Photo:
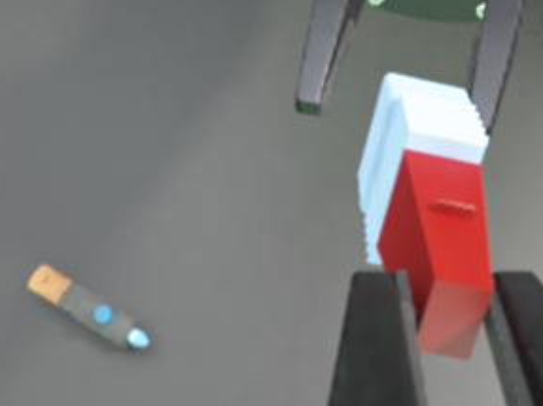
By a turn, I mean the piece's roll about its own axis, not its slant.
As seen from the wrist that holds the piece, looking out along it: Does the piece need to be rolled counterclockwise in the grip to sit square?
Yes
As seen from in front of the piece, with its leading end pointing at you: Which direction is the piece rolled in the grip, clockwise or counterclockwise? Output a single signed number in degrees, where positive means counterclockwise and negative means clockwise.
+13.1
